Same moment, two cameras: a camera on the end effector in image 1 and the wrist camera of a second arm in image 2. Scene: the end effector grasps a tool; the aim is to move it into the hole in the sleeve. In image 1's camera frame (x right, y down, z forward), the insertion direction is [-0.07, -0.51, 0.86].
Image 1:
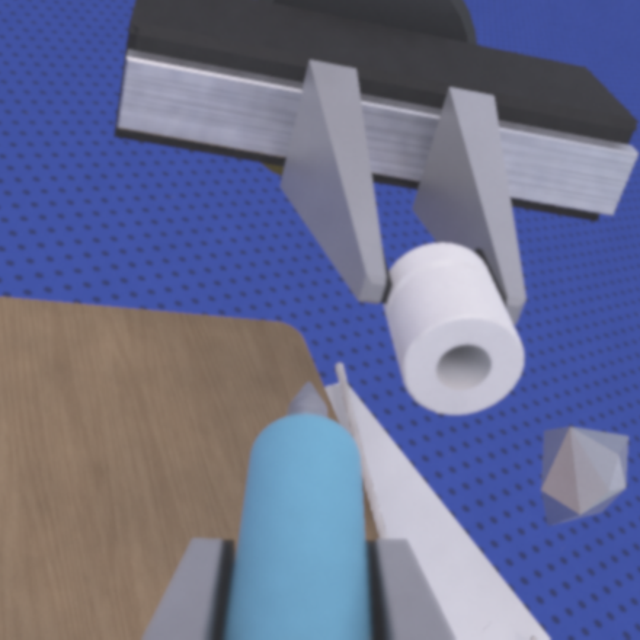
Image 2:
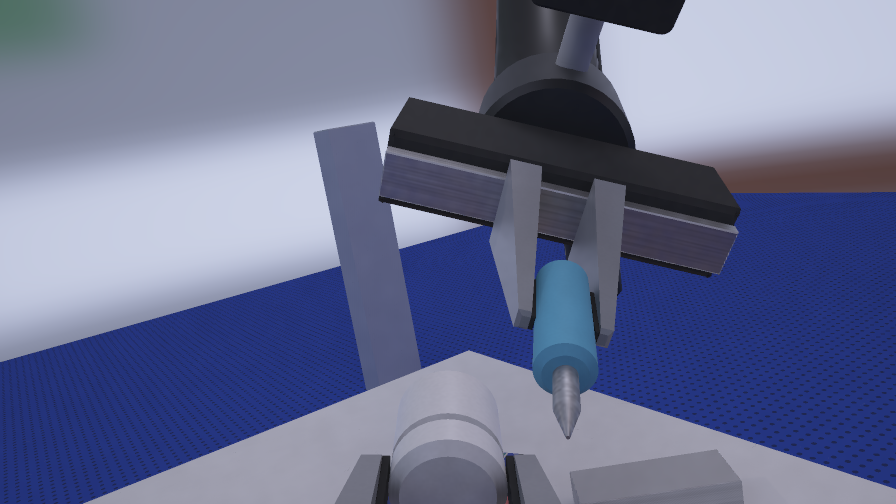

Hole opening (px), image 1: (463, 367)
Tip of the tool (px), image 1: (308, 384)
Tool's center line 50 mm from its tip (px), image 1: (299, 600)
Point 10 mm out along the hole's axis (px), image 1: (478, 407)
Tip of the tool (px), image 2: (568, 437)
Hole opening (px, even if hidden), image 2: (448, 414)
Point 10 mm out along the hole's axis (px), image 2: (448, 388)
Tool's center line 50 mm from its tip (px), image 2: (562, 309)
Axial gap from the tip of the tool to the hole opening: 1.5 mm
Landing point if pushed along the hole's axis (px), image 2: (569, 442)
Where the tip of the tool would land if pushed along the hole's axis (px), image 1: (307, 378)
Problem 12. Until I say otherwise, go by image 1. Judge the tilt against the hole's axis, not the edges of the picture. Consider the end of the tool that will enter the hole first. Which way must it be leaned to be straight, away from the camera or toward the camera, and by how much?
Toward the camera, 10°
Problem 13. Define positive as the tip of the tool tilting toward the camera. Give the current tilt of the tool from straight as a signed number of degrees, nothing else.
-10
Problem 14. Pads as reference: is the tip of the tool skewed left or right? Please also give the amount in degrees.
Right, 1 degree
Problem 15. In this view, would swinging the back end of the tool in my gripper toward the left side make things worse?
Yes
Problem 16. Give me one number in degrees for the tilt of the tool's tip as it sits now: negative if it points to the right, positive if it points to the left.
-3°
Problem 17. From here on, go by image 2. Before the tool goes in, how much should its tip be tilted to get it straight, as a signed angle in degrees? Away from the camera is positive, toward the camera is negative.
-7°
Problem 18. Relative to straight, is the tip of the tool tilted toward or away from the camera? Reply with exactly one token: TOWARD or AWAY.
AWAY
